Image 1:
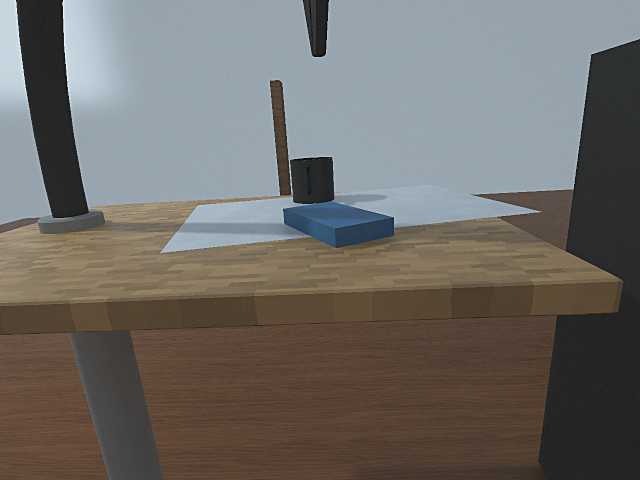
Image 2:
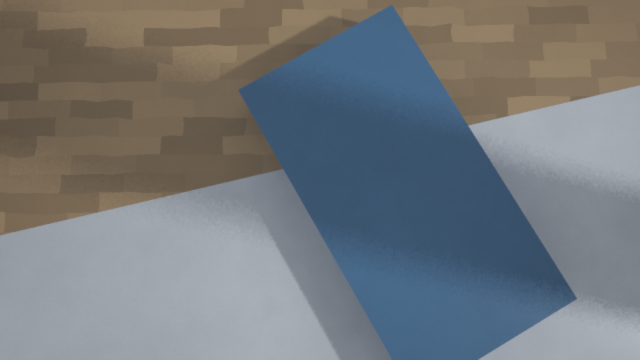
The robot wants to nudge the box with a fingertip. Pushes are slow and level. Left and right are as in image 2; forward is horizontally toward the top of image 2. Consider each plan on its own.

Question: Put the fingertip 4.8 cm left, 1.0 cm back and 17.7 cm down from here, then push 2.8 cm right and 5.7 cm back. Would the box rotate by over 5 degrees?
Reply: No.

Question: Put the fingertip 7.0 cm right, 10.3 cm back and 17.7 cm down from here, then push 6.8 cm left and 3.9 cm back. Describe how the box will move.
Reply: It slides, and turns clockwise by about 35° (seen from above).

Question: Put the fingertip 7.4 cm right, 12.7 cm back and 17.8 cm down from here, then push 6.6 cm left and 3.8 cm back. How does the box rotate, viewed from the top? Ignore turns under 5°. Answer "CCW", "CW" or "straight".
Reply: CW

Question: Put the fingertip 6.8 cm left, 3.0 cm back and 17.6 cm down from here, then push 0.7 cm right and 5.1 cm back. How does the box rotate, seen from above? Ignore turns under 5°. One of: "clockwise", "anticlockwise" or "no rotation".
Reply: anticlockwise

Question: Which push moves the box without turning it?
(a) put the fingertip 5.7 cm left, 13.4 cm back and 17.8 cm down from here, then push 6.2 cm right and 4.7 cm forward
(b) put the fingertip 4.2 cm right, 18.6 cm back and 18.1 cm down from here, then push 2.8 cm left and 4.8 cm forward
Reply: (b)

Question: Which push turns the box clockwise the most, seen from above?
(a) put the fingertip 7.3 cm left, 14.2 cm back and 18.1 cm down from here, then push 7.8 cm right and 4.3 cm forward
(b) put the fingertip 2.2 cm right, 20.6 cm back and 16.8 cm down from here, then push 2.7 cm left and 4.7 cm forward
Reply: (b)

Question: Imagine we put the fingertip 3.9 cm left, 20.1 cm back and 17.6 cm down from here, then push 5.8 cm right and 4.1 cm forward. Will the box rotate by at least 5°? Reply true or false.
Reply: true

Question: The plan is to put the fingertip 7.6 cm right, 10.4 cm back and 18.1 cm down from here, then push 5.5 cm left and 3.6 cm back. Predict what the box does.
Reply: It slides, and turns clockwise by about 25° (seen from above).

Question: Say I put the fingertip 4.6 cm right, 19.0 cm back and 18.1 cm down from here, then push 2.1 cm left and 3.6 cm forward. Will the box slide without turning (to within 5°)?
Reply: Yes

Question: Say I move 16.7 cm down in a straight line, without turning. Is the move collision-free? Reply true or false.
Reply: true
